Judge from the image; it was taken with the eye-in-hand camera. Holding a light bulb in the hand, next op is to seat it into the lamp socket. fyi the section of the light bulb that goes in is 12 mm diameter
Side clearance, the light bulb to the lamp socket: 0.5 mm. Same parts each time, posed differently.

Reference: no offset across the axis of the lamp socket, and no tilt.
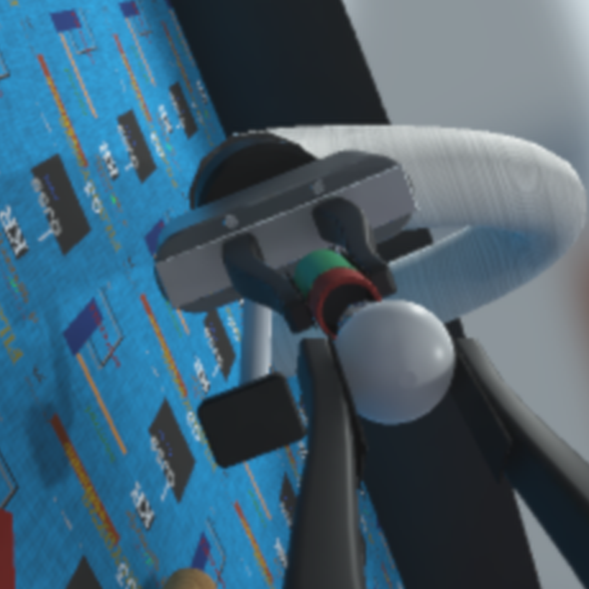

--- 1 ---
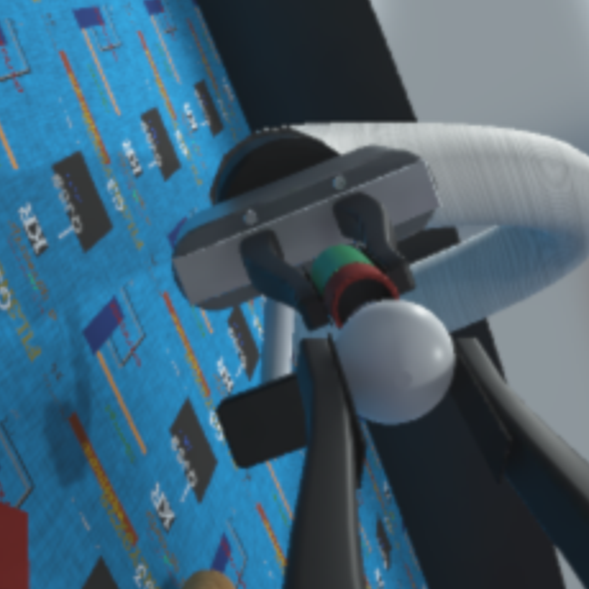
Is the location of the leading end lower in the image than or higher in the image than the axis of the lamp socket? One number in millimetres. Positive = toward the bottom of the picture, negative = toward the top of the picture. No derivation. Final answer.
2.3

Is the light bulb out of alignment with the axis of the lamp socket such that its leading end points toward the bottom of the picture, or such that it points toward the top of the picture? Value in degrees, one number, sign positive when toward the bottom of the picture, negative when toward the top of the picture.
0

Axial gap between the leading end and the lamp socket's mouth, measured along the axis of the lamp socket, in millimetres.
10.0 mm

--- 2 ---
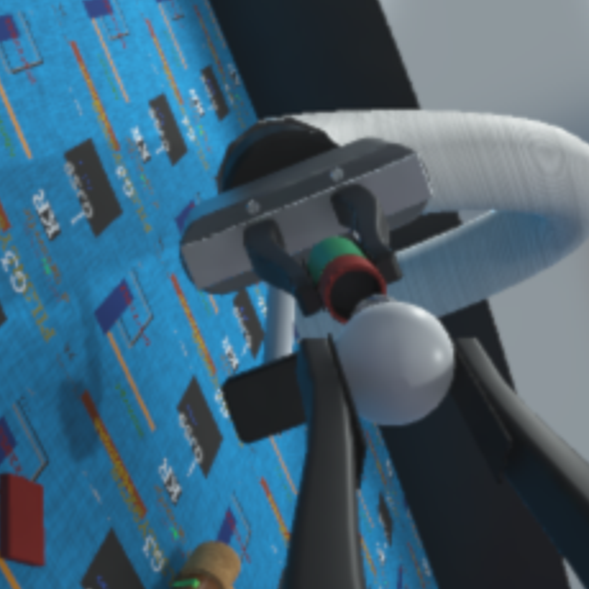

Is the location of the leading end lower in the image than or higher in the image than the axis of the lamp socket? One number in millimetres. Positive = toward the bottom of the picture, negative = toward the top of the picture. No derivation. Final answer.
-1.5

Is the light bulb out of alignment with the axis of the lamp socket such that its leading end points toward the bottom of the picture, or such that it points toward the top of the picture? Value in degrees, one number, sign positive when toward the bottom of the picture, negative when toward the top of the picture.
-2

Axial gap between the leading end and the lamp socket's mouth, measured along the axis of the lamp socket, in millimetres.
29.7 mm

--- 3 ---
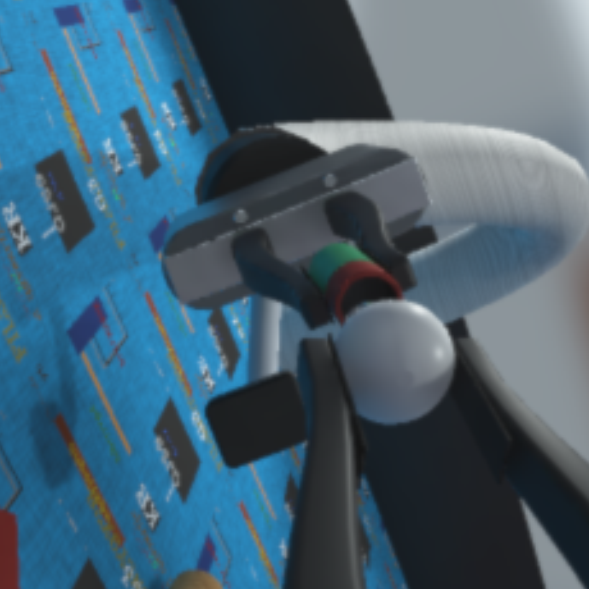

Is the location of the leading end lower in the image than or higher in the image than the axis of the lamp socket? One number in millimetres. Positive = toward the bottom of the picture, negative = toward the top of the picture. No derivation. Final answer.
2.9

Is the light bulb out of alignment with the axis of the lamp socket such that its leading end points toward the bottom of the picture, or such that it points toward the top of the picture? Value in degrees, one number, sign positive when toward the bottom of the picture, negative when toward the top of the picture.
0

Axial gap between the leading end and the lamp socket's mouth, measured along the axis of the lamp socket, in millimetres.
9.6 mm

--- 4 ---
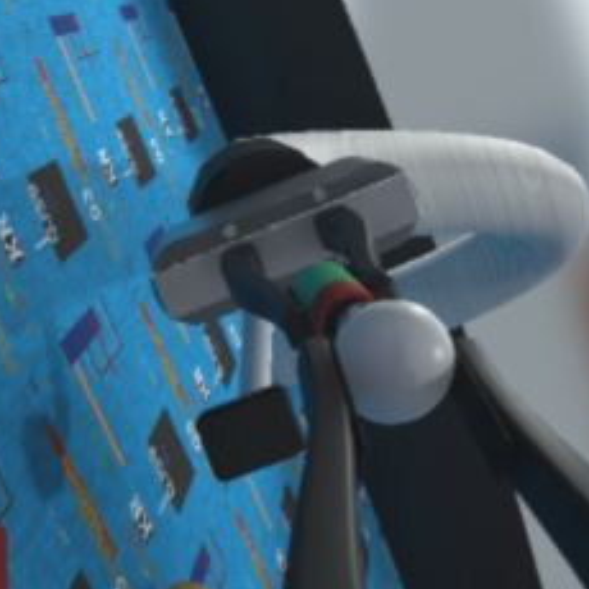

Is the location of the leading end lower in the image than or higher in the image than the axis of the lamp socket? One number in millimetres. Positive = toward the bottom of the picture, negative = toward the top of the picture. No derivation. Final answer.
-1.3

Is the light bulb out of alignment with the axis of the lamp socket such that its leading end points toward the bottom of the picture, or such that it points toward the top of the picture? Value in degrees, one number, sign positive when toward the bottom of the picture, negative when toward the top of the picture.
0

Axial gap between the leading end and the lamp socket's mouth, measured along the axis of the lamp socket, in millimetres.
7.3 mm

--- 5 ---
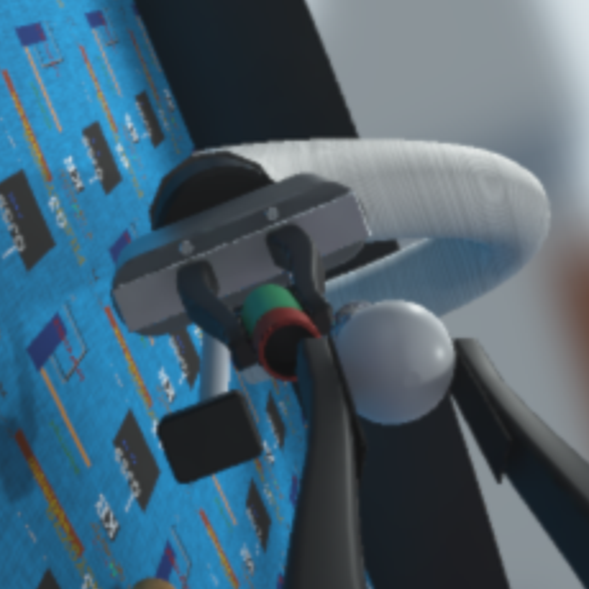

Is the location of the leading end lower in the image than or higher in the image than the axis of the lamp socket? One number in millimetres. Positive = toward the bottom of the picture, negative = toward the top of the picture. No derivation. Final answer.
-11.2

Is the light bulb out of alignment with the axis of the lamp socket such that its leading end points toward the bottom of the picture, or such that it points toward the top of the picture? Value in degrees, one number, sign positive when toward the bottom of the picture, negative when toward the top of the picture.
0

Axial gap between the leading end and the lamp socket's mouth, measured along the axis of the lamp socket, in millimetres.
23.0 mm

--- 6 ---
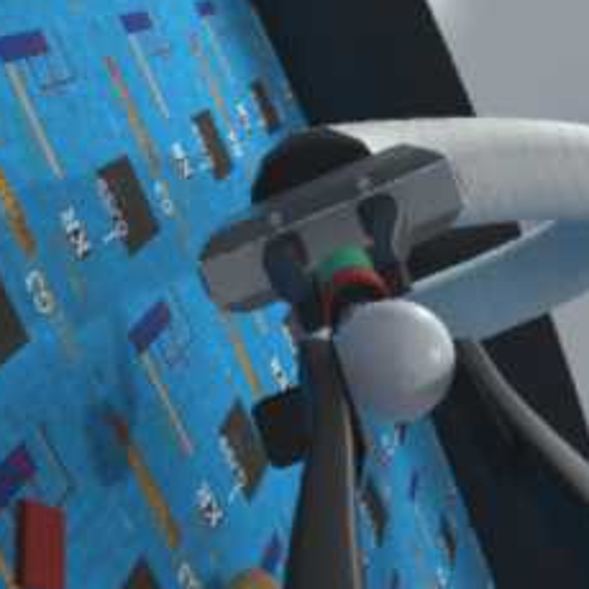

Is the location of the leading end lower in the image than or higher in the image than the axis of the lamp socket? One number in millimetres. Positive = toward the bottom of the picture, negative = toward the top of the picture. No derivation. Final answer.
1.4

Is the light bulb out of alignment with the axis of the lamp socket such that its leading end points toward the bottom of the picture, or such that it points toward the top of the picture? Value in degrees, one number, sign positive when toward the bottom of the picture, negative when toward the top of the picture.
0

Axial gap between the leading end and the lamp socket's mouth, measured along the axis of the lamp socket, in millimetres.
Unclear from nearly end-on: probably 0 to 17 mm. A side view would settle it.

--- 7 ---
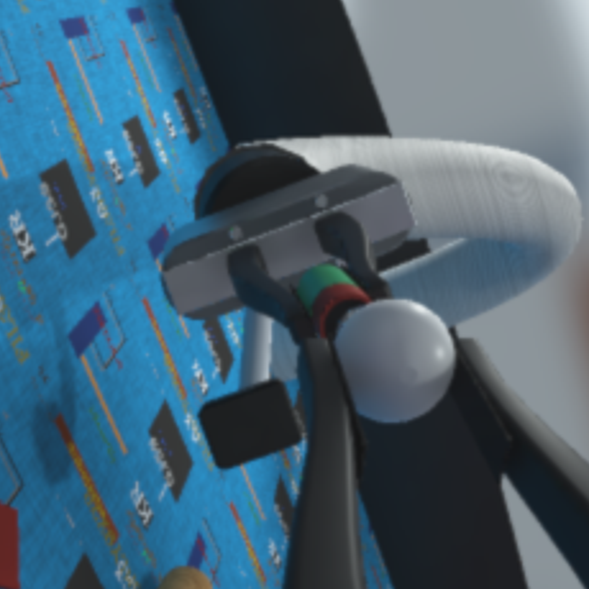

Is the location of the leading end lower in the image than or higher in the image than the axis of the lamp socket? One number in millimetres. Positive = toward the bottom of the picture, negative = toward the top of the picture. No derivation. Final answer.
-5.2

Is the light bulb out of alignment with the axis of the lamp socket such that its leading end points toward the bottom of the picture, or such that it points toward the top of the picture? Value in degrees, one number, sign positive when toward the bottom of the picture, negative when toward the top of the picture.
3

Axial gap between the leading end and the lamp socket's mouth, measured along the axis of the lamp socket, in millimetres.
27.8 mm
